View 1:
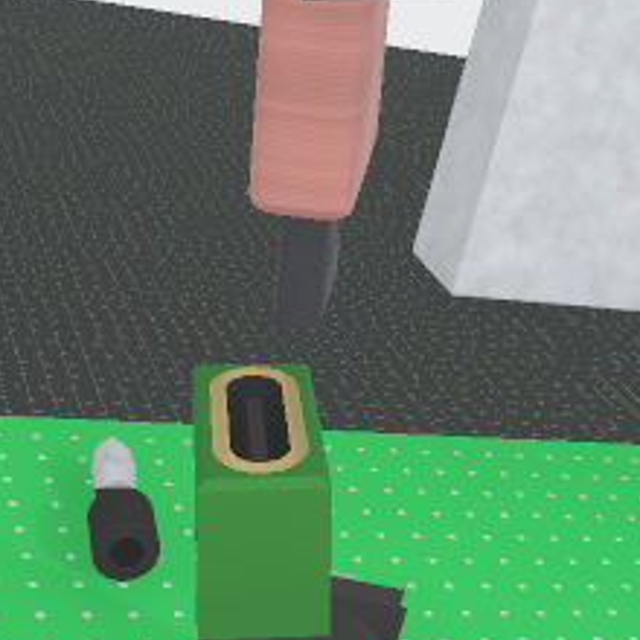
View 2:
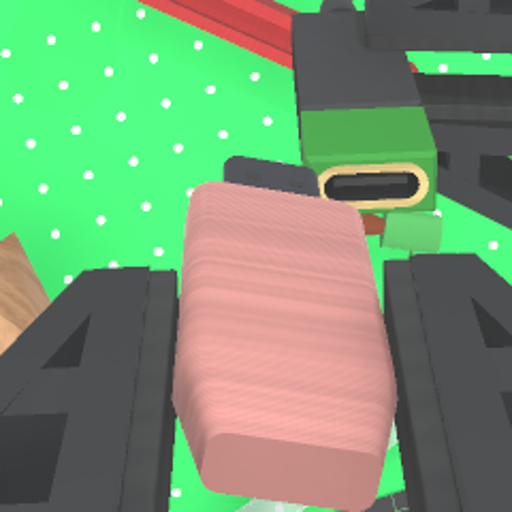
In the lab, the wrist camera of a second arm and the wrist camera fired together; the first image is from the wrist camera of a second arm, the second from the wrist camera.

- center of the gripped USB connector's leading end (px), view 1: [305, 297]
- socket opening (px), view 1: [256, 416]
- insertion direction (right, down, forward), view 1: [0.00, 0.95, 0.32]
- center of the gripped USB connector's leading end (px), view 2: [270, 173]
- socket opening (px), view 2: [371, 186]
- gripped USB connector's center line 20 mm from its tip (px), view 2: [281, 326]
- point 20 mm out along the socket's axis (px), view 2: [405, 354]
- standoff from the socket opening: 2.1 mm
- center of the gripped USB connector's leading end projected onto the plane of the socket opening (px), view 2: [269, 159]
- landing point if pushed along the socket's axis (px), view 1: [305, 332]
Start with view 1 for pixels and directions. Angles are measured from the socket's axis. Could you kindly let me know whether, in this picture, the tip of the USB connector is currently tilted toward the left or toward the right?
The tip is tilted toward the left.
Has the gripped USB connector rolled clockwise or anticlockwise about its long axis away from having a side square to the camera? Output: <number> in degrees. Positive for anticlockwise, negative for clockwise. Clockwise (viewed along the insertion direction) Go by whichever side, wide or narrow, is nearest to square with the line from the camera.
-6.3
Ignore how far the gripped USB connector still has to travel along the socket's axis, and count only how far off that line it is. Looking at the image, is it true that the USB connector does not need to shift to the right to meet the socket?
Yes
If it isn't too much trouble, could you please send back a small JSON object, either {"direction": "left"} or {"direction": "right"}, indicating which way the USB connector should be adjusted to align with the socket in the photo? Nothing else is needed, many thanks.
{"direction": "left"}
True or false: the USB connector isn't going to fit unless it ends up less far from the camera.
True
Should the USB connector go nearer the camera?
Yes
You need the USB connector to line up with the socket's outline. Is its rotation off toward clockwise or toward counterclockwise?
It's off toward clockwise.
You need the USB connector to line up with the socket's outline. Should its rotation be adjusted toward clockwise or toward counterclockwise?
It should be adjusted toward counterclockwise.
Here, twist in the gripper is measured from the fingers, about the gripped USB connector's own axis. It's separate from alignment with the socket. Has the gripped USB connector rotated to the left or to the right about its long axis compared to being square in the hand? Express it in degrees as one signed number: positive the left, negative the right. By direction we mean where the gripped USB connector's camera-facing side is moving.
+13.1
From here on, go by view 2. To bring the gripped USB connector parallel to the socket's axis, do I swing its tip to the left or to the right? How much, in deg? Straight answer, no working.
1.2° right
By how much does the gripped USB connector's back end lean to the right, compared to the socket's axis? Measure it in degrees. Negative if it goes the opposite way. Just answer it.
+1.2
